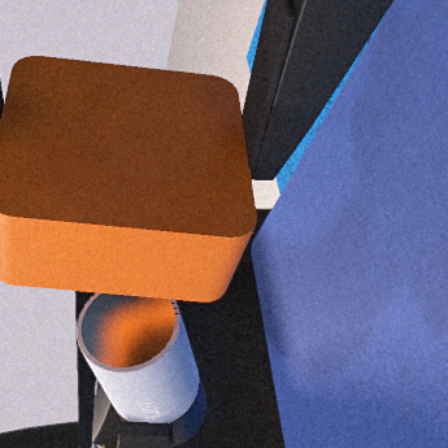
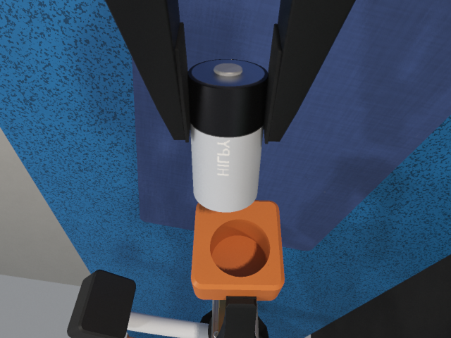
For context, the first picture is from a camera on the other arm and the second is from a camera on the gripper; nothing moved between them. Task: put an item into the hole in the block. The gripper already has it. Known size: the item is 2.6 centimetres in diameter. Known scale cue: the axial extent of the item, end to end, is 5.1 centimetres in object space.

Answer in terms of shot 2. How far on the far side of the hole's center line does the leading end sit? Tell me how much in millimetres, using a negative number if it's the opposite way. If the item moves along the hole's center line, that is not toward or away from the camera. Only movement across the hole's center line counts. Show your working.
Shot 2: leading end at (225, 190), hole at (240, 246)
Shot 1: leading end at (127, 322), hole at (96, 207)
Let g be the gap along the axis, d the offset away from shot 2's camera, and s the offset to the right in shot 2
s ≈ -7.9 mm
In shot 2 it looks 21.3 mm out along the axis: 0.36 g + 0.93 d + 0.06 s = 21.3
In shot 1 it looks 26.8 mm out along the axis: 0.65 g - 0.08 d - 0.75 s = 26.8
Solving: g = 33.4 mm, d = 10.5 mm
So: 10.5
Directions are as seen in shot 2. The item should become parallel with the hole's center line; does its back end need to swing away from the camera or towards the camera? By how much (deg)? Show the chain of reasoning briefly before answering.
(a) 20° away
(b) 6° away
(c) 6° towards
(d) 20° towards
Leading end at (225, 190)
50 mm back along its center line: (228, 71)
If it were straight, that would be at (226, 103)
The difference has a component of 39.5 px away from the camera
At about 2.31 px/mm, that's 39.5 / 2.31 = 17.1 mm
Its back end leans asin(17.1 / 50) = 20° that way, so its leading end points towards the camera
So: d
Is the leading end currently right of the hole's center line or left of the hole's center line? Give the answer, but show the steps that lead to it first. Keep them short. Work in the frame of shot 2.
Leading end at (225, 190), hole at (240, 246)
Gap along the axis ≈ 33.3 mm
Pushed straight in, it lands at (224, 224)
Its miss has a component of 16.4 px left
Scale that way ≈ 2.08 px/mm
Offset = 16.4 / 2.08 = 7.9 mm
So: left
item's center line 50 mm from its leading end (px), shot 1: (163, 405)
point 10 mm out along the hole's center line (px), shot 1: (92, 236)
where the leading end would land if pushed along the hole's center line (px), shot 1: (148, 239)
